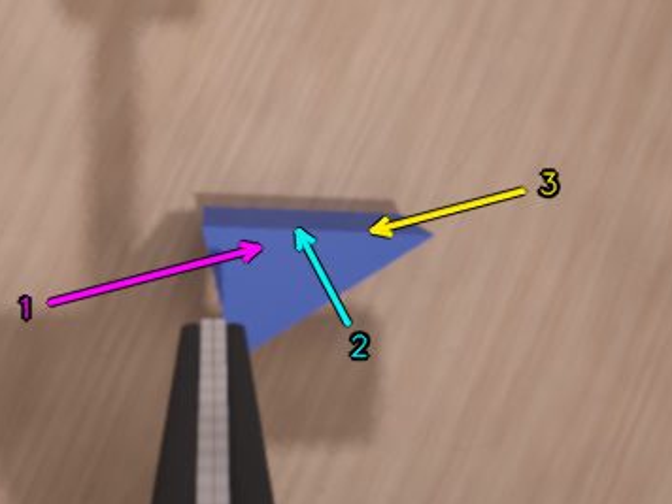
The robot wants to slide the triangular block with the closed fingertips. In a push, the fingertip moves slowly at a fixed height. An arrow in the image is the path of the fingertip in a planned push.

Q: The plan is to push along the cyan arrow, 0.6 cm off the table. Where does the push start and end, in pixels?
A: From (347, 323) to (298, 231)

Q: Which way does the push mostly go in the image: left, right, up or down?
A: up

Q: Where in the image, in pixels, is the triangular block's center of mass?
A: (284, 258)

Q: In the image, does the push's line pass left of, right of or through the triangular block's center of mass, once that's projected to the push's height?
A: Right of it

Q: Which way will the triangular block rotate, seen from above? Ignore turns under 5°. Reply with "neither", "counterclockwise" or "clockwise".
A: counterclockwise
